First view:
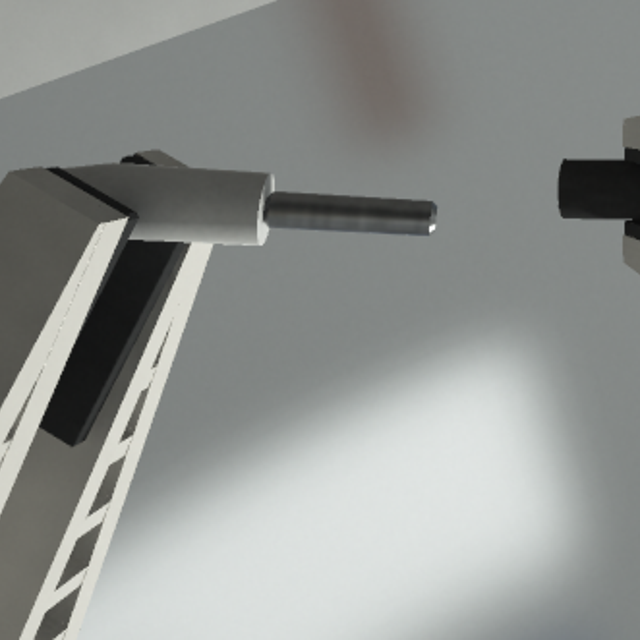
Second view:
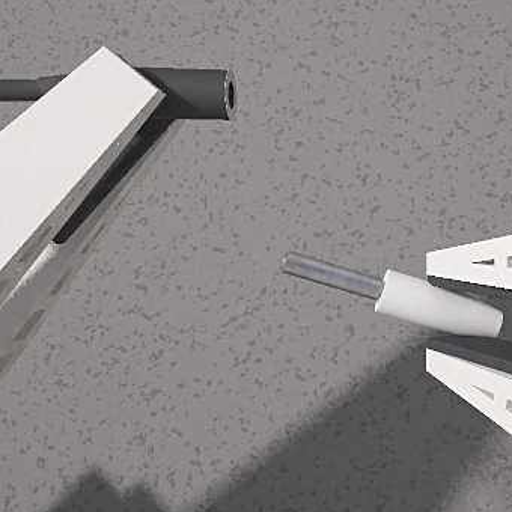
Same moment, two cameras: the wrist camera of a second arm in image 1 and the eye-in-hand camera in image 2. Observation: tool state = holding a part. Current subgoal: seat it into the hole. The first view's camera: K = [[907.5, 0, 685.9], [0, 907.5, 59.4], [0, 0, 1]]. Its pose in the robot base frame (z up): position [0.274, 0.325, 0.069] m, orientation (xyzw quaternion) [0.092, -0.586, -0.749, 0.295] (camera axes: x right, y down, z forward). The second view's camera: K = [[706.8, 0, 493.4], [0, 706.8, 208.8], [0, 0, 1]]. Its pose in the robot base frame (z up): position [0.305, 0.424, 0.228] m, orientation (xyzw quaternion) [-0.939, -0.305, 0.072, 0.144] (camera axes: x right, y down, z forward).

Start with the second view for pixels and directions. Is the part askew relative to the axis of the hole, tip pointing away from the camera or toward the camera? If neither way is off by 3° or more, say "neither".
Toward

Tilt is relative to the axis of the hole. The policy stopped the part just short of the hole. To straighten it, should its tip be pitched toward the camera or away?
Its tip should be pitched away from the camera.

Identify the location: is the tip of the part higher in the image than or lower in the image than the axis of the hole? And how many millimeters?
28 mm lower

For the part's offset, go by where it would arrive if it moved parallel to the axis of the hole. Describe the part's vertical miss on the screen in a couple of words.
Too far down
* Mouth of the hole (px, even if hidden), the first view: [564, 188]
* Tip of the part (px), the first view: [436, 219]
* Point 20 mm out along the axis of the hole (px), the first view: [429, 187]
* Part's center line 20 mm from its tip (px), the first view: [246, 208]
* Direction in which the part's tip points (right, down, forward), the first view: [0.97, 0.10, 0.23]
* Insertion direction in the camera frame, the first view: [1.00, 0.00, -0.08]
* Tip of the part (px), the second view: [282, 260]
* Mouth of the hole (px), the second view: [231, 95]
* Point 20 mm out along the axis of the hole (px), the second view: [350, 98]
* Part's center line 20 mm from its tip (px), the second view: [392, 293]
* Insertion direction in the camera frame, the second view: [-0.99, 0.00, -0.14]
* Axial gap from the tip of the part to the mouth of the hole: 9 mm
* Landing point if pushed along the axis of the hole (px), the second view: [230, 260]
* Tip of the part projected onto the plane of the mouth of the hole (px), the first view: [510, 220]

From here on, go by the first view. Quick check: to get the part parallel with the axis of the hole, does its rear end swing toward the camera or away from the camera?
Away
